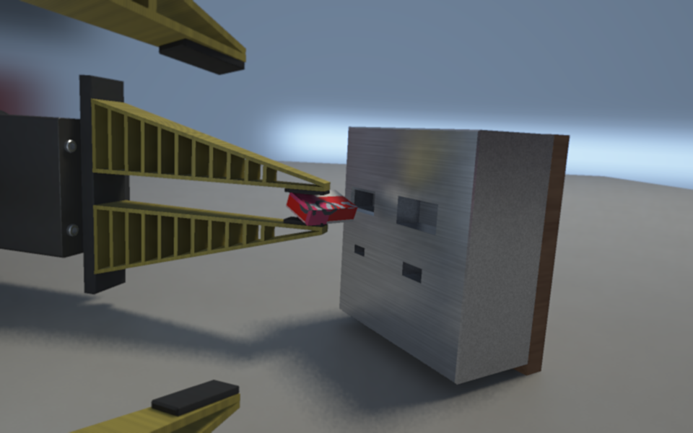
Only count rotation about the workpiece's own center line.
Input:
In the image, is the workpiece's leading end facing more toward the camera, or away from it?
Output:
Away

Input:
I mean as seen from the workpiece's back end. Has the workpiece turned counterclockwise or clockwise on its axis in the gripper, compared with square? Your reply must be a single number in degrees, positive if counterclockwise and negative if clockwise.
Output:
-20

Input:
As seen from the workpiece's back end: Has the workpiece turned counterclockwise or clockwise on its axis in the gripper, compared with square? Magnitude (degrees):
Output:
20 deg clockwise

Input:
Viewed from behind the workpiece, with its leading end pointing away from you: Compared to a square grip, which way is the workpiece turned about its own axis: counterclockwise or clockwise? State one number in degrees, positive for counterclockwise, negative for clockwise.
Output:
-20
